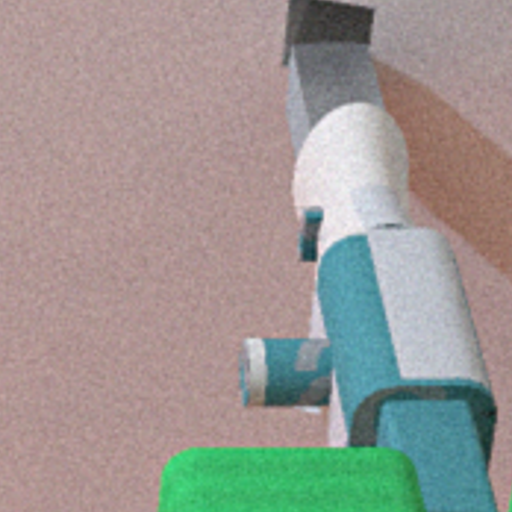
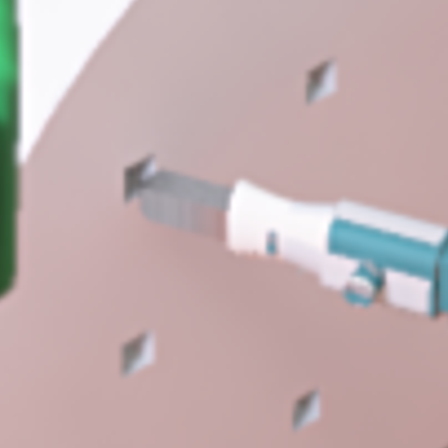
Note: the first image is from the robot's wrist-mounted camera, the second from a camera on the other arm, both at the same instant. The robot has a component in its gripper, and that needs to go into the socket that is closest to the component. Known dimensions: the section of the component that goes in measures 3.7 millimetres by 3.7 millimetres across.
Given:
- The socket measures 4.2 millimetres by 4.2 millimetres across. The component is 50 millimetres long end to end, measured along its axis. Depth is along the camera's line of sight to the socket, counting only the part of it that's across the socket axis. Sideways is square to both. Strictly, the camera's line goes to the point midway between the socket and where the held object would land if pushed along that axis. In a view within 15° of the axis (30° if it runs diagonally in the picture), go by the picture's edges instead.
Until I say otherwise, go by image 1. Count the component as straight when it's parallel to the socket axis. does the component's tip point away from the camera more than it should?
yes
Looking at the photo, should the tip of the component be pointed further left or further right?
It should be pointed further right.
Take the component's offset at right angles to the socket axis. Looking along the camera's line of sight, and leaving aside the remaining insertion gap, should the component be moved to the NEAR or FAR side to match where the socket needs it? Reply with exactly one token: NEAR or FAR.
NEAR
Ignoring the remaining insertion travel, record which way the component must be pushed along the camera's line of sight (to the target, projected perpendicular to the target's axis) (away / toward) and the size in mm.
Toward, 1.2 mm
